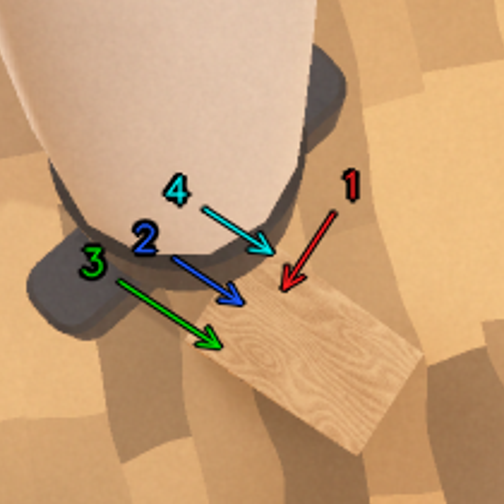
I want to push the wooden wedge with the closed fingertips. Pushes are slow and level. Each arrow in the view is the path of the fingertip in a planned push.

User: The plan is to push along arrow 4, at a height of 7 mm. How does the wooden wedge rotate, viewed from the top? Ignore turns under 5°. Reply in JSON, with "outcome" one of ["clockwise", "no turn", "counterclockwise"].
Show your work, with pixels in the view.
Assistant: The push goes from (204, 209) to (270, 252).
In the view, it goes mostly right.
The center of mass is at (283, 332).
The push's line passes above the center of mass.
Pushing right, above the center of mass, turns it clockwise.
Answer: {"outcome": "clockwise"}
